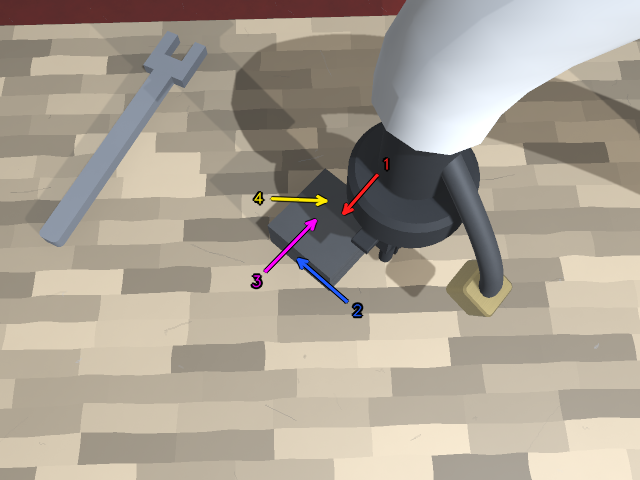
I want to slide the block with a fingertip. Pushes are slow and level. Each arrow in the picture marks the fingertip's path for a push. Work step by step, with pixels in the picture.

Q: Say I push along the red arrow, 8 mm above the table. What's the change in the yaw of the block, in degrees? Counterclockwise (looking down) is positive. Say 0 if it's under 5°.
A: Center of mass: [327, 229]
Path: [377, 175] to [344, 213]
Looking along the push, its line passes 1 mm right of the center of mass.
That leaves almost no lever to turn it.
Answer: 0
